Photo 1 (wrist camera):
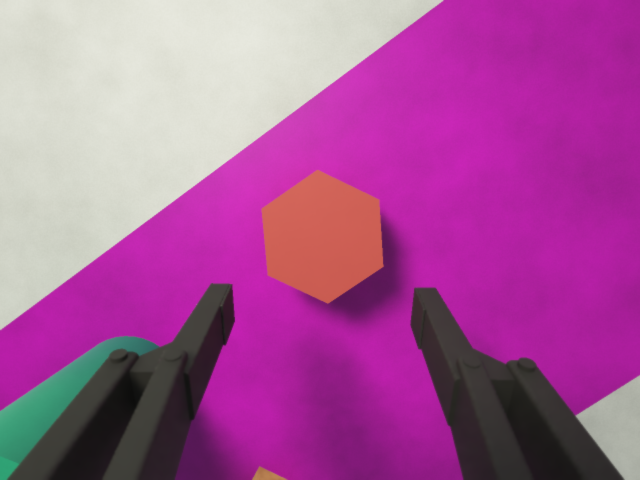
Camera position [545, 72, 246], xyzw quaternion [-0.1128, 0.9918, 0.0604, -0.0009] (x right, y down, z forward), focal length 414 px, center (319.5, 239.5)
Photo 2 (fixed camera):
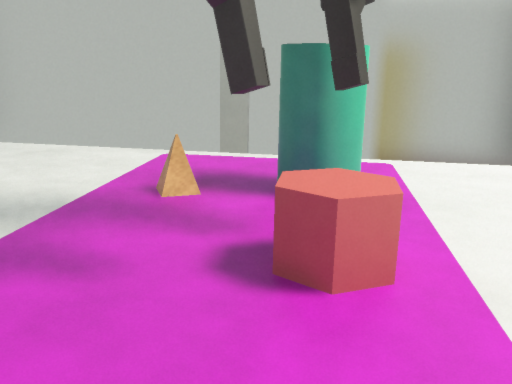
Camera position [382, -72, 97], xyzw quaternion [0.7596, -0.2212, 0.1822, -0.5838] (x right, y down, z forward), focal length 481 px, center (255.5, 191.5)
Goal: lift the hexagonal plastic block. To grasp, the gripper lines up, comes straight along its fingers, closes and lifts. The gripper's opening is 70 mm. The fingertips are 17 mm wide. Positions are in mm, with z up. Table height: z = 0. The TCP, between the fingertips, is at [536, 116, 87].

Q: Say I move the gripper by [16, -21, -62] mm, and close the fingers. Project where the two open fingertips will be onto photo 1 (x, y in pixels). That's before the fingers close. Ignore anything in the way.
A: [237, 227] and [368, 229]

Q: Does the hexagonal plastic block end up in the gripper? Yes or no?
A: No
